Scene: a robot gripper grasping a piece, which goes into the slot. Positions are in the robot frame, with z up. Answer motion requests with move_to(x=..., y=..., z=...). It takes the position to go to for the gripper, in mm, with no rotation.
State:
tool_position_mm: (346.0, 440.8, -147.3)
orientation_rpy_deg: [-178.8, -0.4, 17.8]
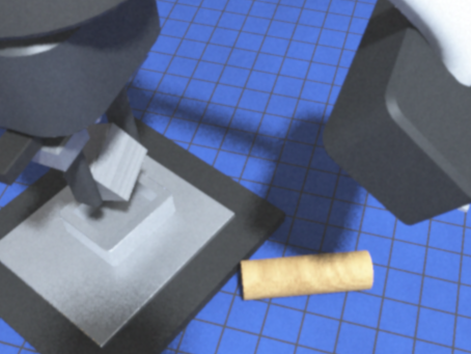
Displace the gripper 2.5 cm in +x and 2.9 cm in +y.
move_to(x=371.0, y=469.8, z=-147.3)
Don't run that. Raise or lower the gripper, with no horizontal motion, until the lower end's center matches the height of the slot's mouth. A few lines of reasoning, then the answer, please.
Now at (346.0, 440.8, -147.3)
Move by (0.0, 0.0, -12.7)
x: 346.0 + 0.0 = 346.0
y: 440.8 + 0.0 = 440.8
z: -147.3 - 12.7 = -160.0
=> move_to(x=346.0, y=440.8, z=-160.0)
